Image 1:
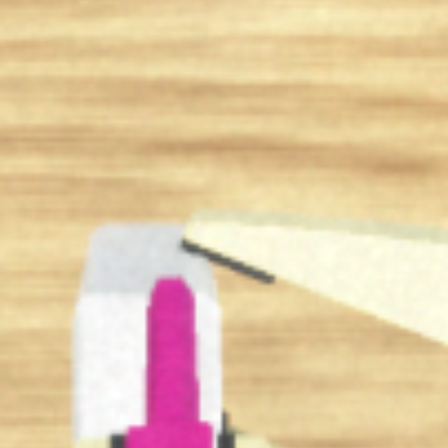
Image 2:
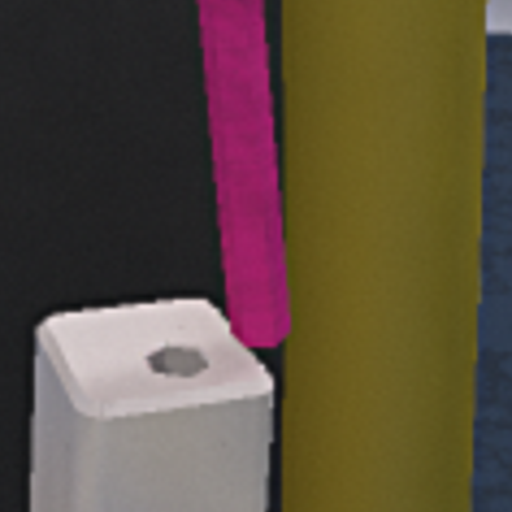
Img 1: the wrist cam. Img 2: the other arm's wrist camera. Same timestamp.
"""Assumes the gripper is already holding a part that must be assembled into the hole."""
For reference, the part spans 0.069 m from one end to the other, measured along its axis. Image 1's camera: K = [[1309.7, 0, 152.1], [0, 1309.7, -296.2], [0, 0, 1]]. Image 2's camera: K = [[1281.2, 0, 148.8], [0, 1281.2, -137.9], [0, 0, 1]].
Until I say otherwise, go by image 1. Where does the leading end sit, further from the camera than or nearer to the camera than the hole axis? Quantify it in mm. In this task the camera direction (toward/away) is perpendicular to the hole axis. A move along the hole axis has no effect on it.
11.2 mm nearer
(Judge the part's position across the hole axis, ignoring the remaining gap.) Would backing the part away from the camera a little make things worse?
No
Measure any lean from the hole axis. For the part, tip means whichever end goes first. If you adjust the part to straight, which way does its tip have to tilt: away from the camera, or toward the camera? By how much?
Away from the camera, 9 degrees
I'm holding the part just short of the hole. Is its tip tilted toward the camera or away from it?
Toward the camera.
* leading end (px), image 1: (171, 297)
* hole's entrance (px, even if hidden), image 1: (170, 365)
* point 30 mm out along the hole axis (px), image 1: (172, 435)
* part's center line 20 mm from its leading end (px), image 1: (171, 356)
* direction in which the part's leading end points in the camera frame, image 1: [0.01, 0.01, 1.00]
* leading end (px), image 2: (260, 332)
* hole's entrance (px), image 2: (177, 358)
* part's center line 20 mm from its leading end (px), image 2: (247, 185)
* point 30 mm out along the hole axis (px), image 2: (189, 128)
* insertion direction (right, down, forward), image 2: [-0.05, 0.99, 0.13]
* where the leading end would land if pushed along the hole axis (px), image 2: (259, 348)
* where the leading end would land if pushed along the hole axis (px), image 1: (170, 293)
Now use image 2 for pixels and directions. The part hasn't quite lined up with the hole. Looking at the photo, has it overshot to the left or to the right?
It has overshot to the right.
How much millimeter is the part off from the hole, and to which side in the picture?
10.3 mm to the right
